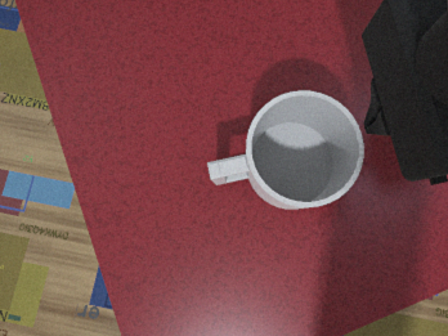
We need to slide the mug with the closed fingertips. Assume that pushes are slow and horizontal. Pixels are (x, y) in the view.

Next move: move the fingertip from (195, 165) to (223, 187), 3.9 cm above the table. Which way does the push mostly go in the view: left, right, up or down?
right

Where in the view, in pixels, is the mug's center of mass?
(288, 159)

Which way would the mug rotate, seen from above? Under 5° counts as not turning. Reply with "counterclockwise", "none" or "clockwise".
counterclockwise
